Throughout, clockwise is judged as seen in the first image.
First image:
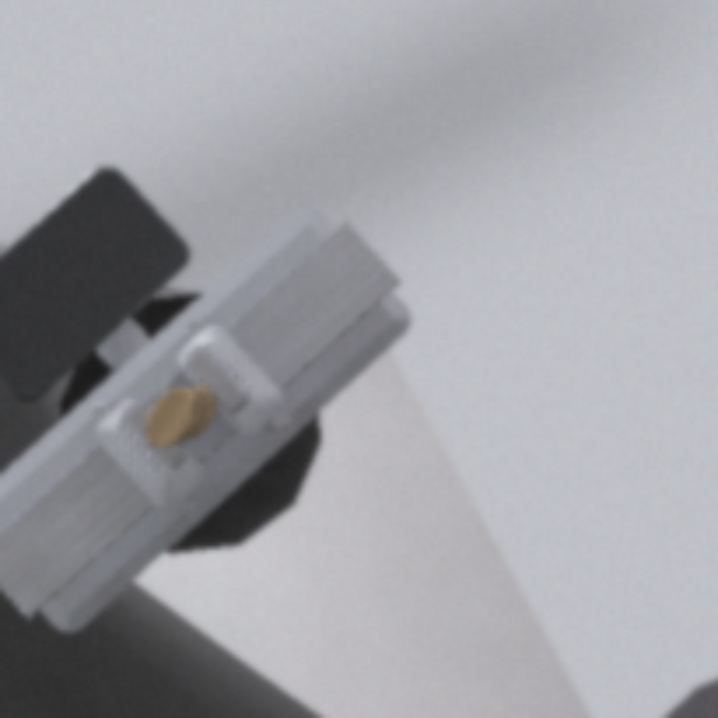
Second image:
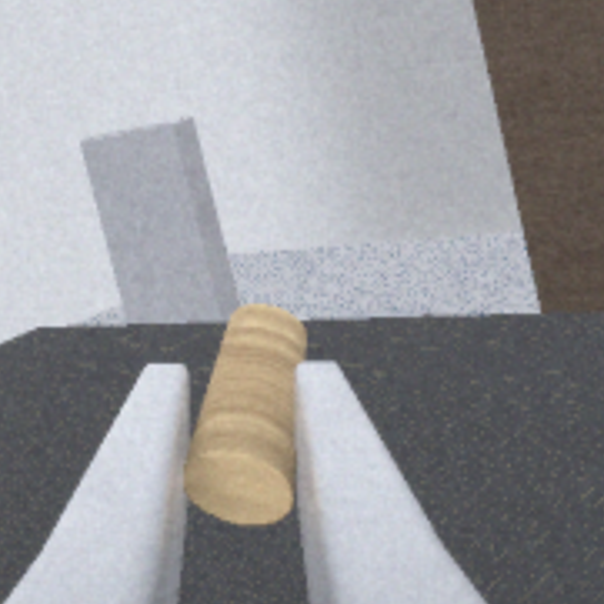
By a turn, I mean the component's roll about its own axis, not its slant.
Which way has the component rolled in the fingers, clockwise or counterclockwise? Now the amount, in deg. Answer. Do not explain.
Counterclockwise, 16.5°
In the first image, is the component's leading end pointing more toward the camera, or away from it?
Toward
